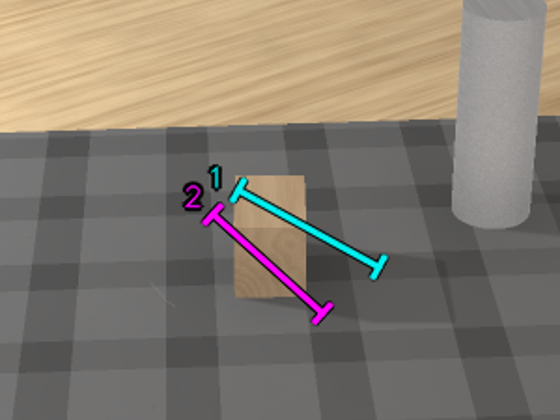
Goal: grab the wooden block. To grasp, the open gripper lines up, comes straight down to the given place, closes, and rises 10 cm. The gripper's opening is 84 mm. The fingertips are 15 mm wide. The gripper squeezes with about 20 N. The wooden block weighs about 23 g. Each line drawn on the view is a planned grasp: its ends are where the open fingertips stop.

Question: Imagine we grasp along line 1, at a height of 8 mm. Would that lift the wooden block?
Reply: No
